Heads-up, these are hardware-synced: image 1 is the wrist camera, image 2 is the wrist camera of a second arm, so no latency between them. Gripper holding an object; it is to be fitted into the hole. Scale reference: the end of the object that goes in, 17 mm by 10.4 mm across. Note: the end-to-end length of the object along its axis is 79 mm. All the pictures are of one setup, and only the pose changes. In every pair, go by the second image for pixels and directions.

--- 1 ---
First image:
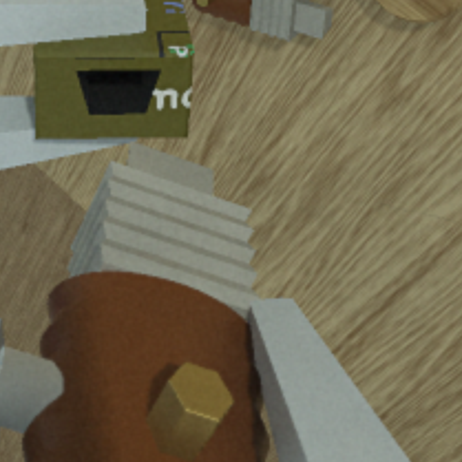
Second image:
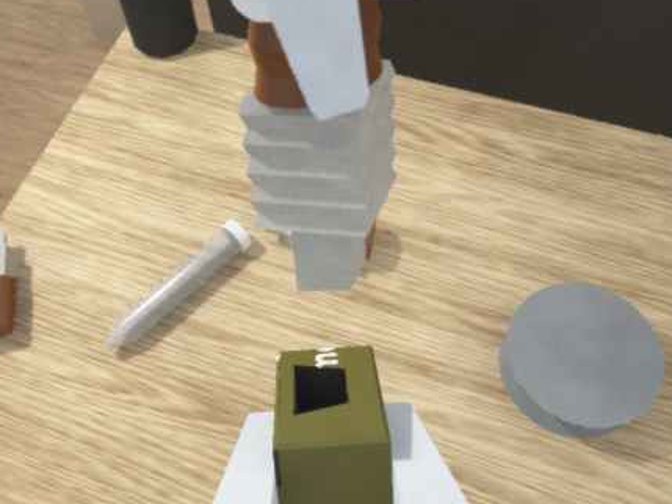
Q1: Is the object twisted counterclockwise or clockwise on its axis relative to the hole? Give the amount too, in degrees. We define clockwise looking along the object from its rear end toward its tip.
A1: Clockwise, 19.4°
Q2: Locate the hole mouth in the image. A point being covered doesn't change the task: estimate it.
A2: (320, 386)

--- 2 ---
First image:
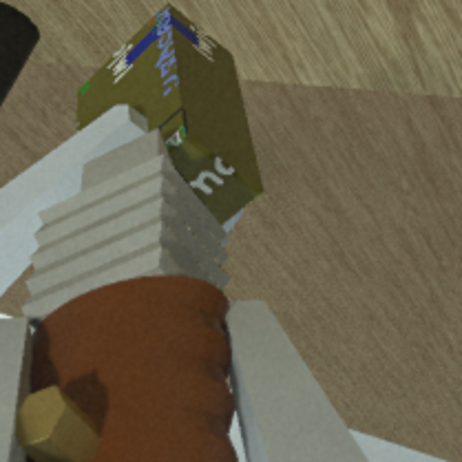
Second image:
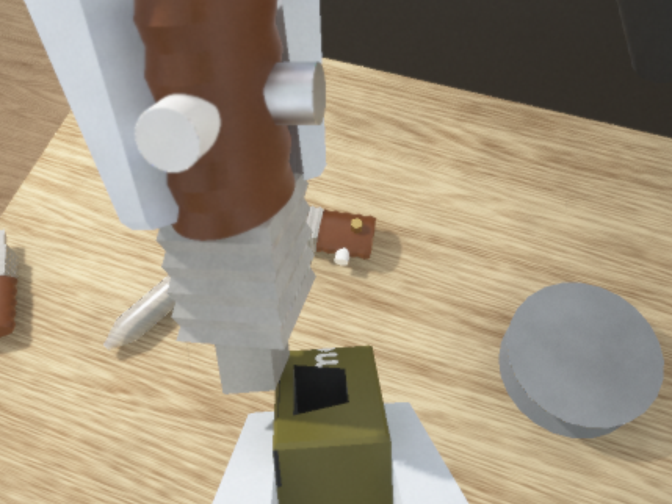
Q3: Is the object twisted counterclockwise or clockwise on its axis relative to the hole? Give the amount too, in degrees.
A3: Clockwise, 14.7°
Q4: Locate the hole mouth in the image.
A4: (320, 386)

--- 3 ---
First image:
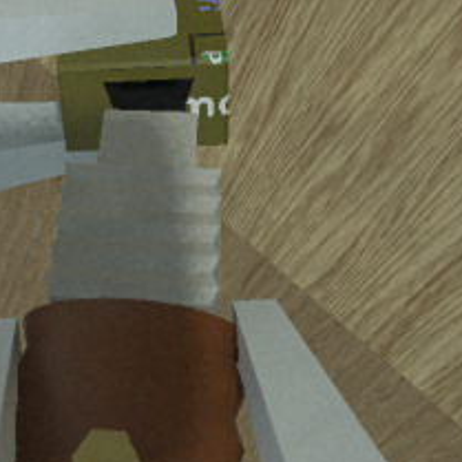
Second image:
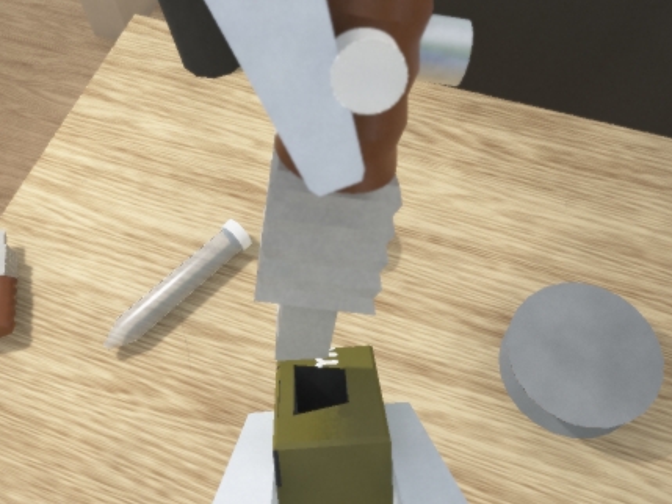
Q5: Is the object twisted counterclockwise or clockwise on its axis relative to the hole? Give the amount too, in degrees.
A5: 0.0°
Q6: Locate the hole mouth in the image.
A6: (320, 386)
